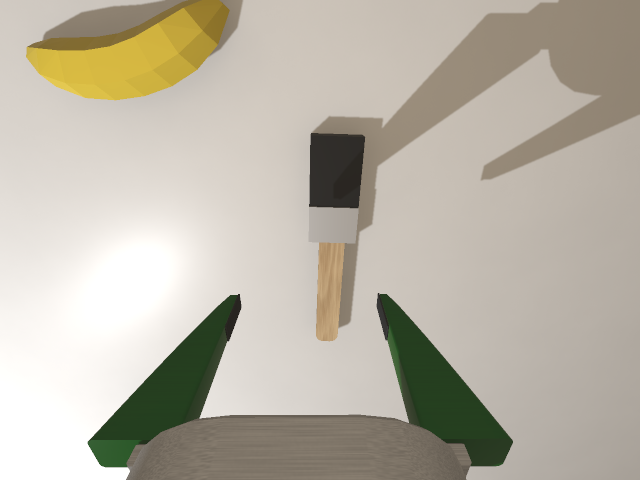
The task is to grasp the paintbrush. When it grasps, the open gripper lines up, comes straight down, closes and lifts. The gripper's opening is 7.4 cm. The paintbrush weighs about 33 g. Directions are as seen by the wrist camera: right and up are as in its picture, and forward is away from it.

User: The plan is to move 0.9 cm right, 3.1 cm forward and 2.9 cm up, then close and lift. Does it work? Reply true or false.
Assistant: false
